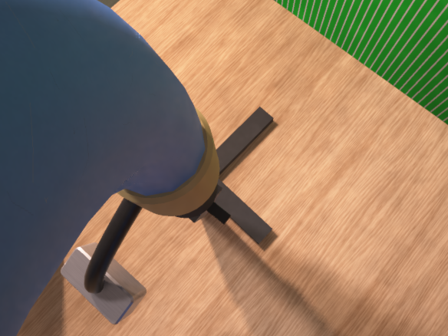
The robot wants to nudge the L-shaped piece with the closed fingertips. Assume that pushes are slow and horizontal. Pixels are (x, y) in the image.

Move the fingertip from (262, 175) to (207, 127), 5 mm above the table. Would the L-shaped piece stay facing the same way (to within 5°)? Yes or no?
No
